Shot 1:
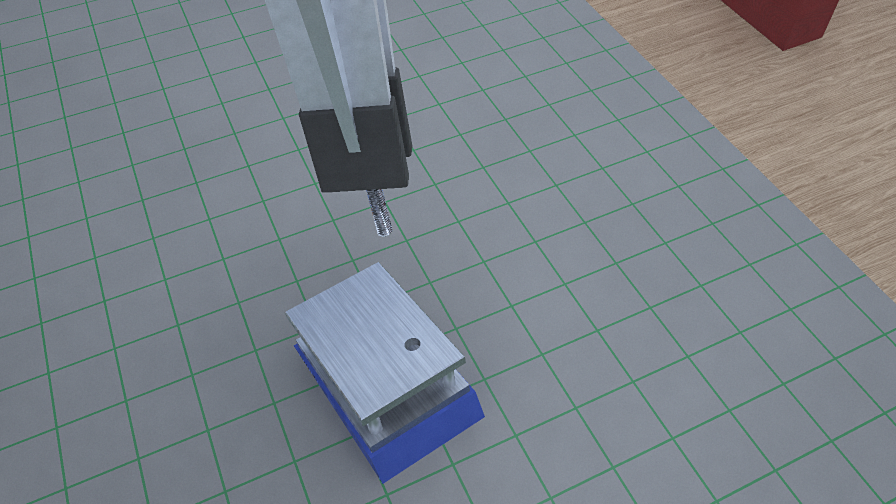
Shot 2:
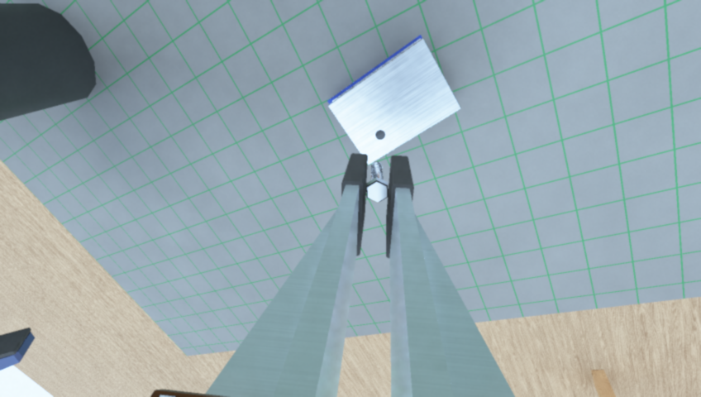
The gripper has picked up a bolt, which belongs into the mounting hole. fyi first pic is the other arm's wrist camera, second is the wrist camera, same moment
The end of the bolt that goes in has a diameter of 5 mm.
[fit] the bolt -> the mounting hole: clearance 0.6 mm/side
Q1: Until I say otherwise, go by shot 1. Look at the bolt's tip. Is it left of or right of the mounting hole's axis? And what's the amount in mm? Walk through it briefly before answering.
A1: Tip at (385, 232), mounting hole at (412, 344)
Gap along the axis ≈ 58.0 mm
Pushed straight in, it lands at (411, 345)
Its miss has a component of 1.7 px left
Scale that way ≈ 2.69 px/mm
Offset = 1.7 / 2.69 = 0.6 mm
Answer: Left, 0.6 mm
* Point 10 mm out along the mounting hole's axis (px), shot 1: (408, 327)
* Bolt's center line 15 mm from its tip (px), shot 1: (375, 194)
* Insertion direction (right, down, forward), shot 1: [0.11, 0.71, 0.70]
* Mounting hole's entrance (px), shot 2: (380, 134)
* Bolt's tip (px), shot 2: (376, 166)
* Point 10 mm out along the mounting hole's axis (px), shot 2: (380, 139)
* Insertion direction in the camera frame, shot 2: [0.10, -0.42, 0.90]
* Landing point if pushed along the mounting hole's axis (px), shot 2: (379, 134)
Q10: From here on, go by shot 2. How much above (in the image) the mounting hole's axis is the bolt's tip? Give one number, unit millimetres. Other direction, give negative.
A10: 0.5
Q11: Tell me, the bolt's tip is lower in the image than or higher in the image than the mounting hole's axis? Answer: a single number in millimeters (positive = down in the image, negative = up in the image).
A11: -0.5
